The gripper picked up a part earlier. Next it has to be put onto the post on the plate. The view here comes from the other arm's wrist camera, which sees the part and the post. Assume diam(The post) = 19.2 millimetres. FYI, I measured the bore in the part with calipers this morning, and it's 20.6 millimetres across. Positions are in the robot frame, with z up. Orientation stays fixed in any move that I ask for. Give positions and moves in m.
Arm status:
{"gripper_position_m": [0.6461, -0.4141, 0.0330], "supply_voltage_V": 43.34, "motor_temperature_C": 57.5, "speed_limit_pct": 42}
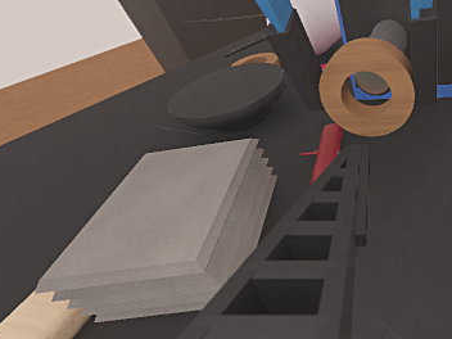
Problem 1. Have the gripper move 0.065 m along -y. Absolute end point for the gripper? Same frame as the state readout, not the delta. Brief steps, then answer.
Now at [0.6461, -0.4141, 0.0330]
Move by [0.0000, -0.0650, 0.0000]
x: 0.6461 + 0.0000 = 0.6461
y: -0.4141 - 0.0650 = -0.4791
z: 0.0330 + 0.0000 = 0.0330
=> [0.6461, -0.4791, 0.0330]
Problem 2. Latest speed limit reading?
42%
